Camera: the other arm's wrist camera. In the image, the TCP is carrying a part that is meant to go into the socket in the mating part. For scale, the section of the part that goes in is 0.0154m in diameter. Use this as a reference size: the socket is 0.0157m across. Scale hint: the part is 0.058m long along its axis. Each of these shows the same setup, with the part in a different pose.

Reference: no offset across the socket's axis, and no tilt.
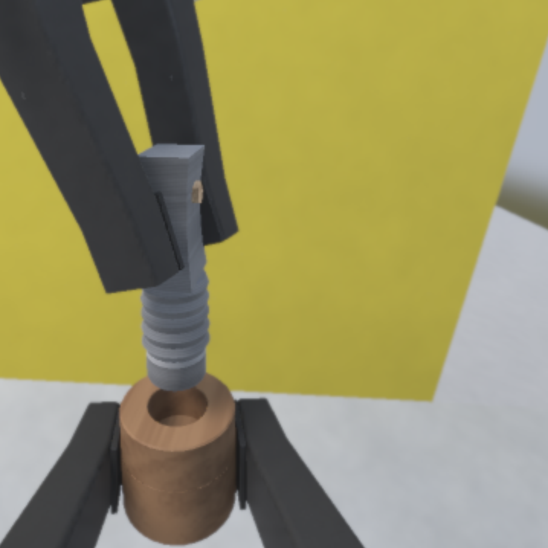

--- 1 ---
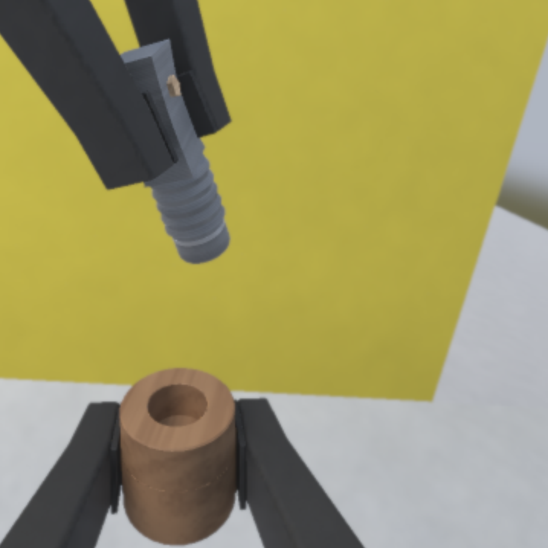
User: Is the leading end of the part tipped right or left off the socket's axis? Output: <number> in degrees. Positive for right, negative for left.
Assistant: 16
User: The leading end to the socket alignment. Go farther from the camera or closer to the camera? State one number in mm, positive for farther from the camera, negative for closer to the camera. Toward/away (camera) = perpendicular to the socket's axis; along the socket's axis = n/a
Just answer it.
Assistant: -13.4
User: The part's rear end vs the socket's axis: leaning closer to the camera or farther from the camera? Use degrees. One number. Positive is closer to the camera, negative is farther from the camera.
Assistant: 12

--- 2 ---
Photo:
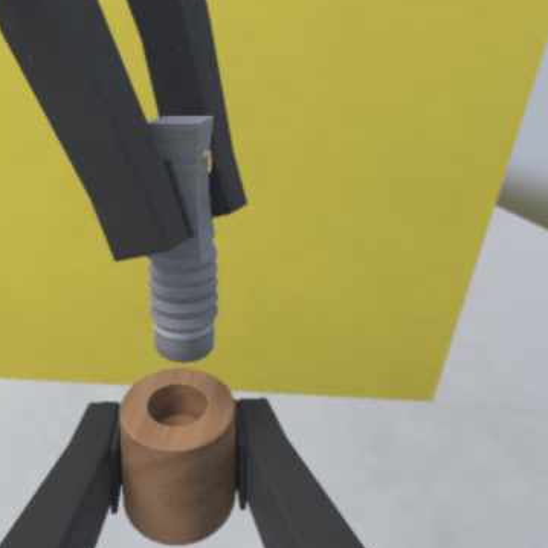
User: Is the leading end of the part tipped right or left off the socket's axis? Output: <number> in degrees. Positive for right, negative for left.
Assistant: 0
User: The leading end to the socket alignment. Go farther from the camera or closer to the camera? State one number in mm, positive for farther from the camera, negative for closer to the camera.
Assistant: 1.1
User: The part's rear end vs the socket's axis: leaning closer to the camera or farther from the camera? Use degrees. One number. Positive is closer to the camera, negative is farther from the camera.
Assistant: 0

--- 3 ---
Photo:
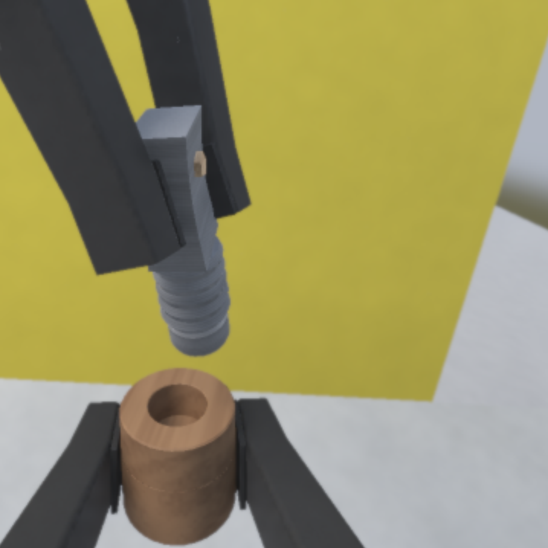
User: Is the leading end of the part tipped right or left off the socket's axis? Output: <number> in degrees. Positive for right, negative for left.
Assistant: 7
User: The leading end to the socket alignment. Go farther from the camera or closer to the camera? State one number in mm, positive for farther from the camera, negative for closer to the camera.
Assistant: 1.7
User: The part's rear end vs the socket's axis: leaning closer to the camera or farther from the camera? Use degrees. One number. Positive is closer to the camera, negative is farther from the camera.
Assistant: 14

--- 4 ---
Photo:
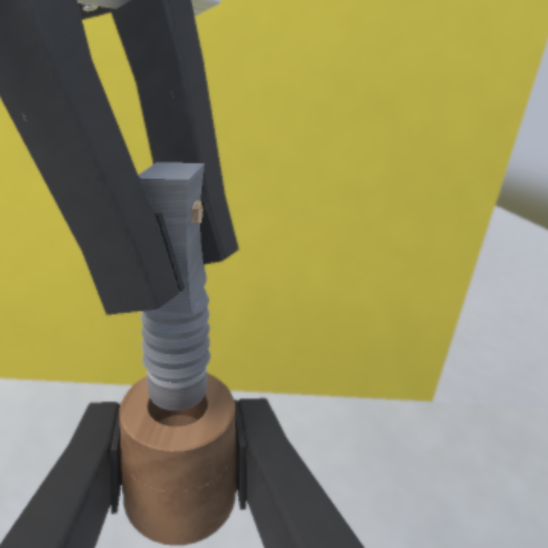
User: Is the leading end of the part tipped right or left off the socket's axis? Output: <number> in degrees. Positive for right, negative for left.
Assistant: 0
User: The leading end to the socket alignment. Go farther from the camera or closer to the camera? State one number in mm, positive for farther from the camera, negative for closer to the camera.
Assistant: 0.1
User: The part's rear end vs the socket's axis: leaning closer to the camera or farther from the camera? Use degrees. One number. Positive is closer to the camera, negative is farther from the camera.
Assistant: 0

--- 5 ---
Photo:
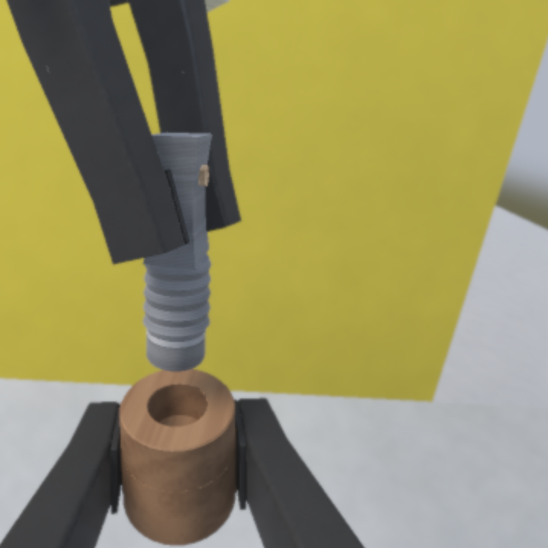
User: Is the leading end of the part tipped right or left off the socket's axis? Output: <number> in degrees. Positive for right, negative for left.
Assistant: -3
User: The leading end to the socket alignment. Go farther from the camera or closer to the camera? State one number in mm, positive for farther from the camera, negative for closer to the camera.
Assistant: -1.6
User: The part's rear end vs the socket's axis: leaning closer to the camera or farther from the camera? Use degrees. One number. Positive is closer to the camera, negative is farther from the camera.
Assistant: -5

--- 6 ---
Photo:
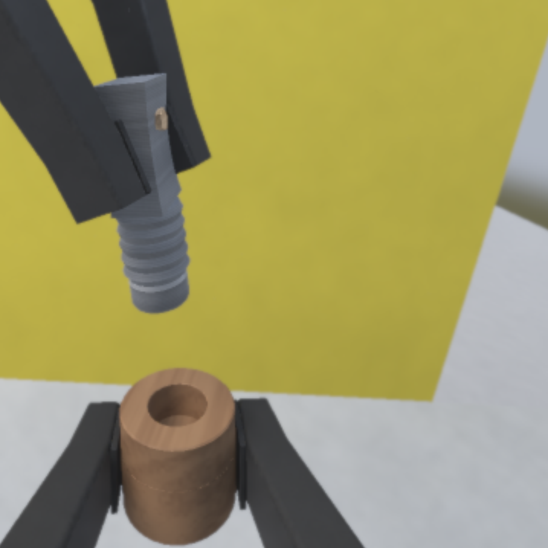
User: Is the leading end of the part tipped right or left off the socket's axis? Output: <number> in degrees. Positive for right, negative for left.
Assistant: 6
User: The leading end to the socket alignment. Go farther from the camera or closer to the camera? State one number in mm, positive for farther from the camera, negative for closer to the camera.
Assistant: -4.0
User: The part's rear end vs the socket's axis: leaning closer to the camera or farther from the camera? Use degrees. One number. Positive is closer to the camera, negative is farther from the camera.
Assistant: 4
